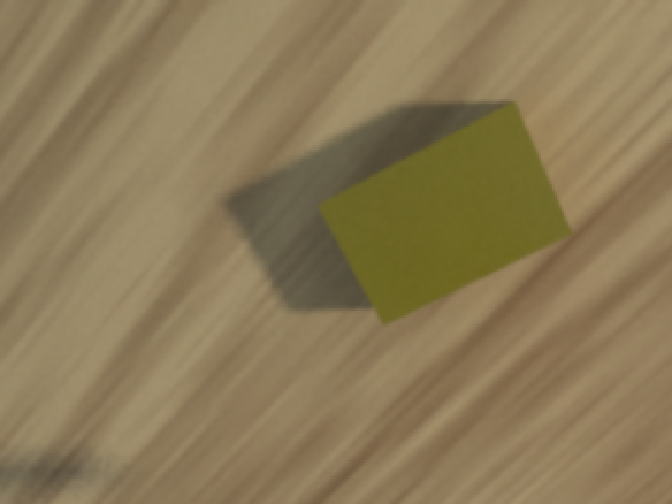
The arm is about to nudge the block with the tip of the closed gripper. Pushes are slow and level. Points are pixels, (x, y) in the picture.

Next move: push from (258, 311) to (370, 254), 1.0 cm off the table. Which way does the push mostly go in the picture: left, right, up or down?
right

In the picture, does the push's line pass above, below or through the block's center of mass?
Through it

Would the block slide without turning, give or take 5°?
Yes
